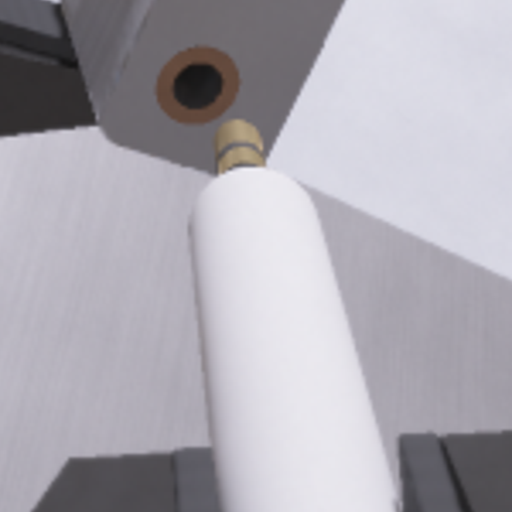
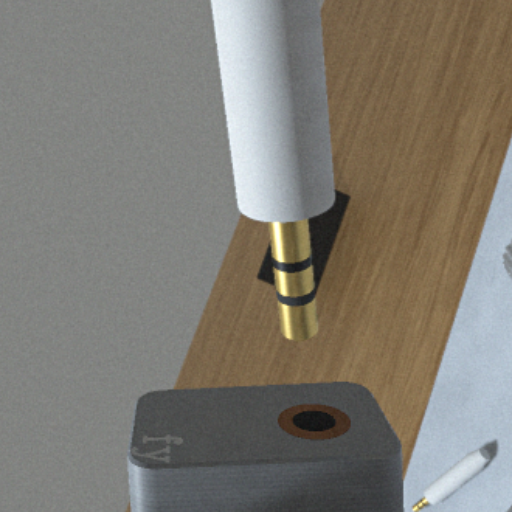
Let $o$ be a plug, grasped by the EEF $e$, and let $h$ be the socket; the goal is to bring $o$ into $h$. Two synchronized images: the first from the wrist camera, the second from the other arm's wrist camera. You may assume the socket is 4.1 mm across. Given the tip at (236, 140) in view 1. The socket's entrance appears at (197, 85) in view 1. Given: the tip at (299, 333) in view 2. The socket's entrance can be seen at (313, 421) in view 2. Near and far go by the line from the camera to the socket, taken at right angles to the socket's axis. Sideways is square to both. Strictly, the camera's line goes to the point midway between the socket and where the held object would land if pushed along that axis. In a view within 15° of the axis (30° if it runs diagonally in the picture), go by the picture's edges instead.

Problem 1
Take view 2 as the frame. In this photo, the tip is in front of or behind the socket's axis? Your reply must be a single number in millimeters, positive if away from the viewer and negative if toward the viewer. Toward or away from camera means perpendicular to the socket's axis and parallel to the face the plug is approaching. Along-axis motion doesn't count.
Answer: 0.3
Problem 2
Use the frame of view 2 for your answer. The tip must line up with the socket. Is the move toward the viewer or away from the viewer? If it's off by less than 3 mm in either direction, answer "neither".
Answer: neither
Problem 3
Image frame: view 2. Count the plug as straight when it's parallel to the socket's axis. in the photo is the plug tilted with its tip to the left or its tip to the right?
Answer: right
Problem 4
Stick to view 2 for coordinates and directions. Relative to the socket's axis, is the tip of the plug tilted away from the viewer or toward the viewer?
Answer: Away
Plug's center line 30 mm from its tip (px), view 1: (281, 373)
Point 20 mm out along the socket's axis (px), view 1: (270, 252)
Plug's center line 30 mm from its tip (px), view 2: (267, 21)
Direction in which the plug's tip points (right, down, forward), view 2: [0.15, 0.93, 0.33]
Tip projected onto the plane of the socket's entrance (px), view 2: (303, 419)
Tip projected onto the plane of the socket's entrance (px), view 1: (207, 77)
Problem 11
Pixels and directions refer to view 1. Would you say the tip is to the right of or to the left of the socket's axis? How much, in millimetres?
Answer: Right, 1.0 mm
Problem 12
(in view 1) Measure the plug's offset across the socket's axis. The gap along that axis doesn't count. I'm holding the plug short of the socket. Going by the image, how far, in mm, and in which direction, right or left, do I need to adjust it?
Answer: 1.0 mm, left
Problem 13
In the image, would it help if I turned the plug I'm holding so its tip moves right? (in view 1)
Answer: No
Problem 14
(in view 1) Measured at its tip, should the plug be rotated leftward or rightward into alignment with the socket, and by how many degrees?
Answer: Leftward, 5.9°
